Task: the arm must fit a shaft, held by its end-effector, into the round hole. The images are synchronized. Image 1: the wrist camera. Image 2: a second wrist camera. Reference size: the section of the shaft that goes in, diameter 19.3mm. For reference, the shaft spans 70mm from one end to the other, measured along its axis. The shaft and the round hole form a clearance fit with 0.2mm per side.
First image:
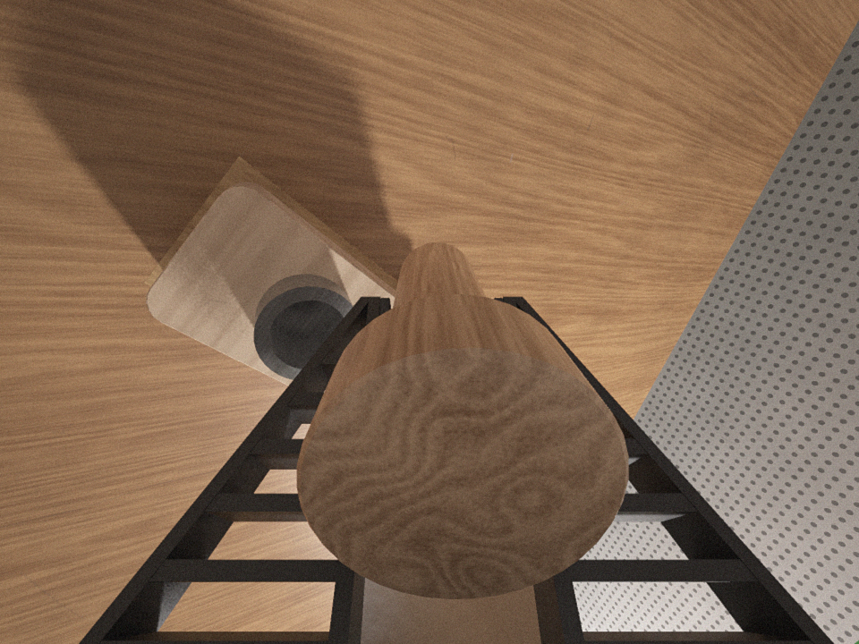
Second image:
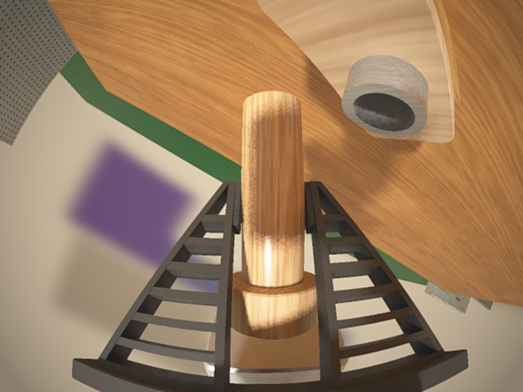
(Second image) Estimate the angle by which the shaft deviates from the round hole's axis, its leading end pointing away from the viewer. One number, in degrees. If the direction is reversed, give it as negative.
-3
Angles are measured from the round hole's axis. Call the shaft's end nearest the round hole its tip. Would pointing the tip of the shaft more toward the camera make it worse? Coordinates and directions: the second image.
Yes
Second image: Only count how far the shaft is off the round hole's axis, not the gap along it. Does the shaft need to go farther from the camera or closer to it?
Closer to the camera, by 9.4 mm.
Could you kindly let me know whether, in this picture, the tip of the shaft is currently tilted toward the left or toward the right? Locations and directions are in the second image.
The tip is tilted toward the left.
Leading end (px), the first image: [436, 278]
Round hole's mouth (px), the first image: [310, 336]
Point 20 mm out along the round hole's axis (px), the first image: [318, 373]
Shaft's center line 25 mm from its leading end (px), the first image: [440, 314]
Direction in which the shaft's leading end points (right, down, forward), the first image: [0.00, -0.39, 0.92]
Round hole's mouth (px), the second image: [383, 113]
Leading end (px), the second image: [272, 105]
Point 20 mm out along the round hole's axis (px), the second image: [370, 174]
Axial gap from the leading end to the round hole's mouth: 5.0 mm
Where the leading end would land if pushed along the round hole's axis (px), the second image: [276, 93]
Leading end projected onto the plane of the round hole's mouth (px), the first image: [429, 273]
